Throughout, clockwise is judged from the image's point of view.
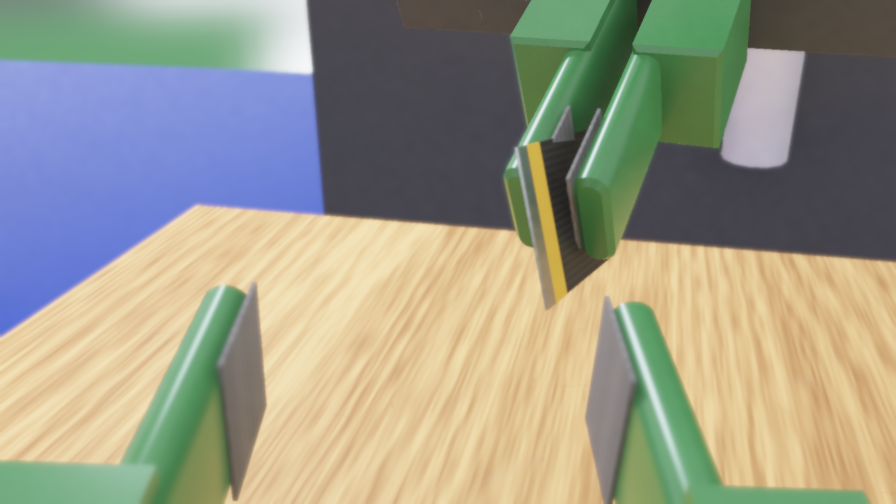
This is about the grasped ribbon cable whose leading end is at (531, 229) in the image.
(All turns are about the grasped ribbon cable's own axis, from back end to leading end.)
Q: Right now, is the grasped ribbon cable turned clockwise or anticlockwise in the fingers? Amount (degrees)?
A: 17 degrees anticlockwise
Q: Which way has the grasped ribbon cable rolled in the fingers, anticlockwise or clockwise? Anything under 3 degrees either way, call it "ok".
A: anticlockwise
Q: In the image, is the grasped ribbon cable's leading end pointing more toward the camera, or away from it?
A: toward
